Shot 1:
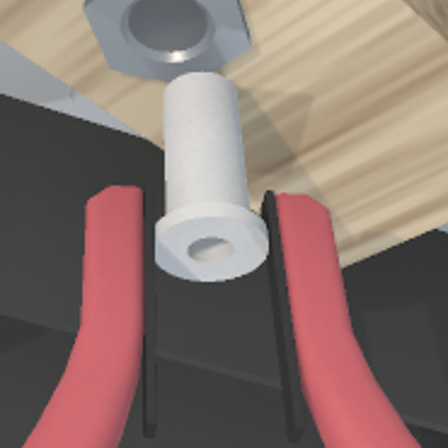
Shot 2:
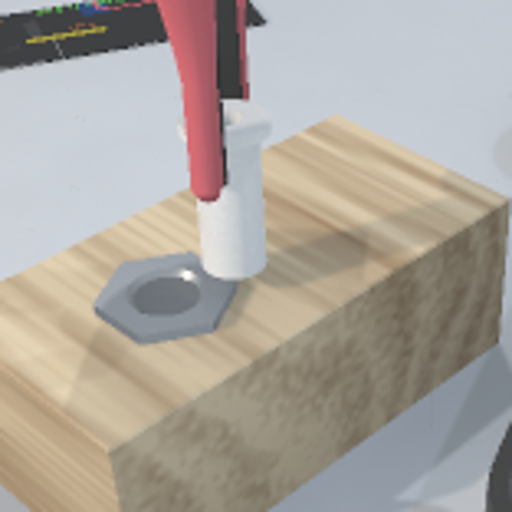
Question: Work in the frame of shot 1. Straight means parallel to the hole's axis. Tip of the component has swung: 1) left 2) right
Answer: 1
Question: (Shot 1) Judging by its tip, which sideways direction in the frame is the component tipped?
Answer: Left
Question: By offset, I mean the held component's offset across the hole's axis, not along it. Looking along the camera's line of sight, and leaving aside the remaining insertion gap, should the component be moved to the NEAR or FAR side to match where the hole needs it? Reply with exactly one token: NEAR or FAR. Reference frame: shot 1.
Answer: NEAR
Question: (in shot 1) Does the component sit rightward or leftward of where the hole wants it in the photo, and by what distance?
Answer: Rightward, 5.0 mm
